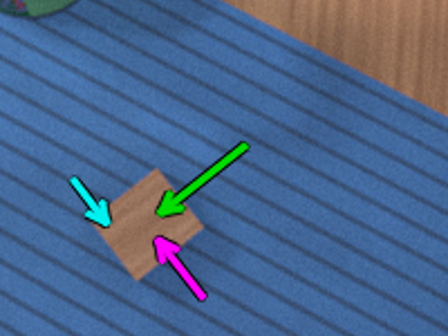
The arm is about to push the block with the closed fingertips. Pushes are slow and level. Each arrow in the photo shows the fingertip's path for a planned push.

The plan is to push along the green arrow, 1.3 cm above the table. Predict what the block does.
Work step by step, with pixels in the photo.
The push goes from (244, 146) to (161, 212).
In the photo, it goes mostly left.
The center of mass is at (146, 225).
The push's line passes through the center of mass.
Pushing left, through the center of mass, slides it with almost no turn.
Answer: It slides along with almost no turn.
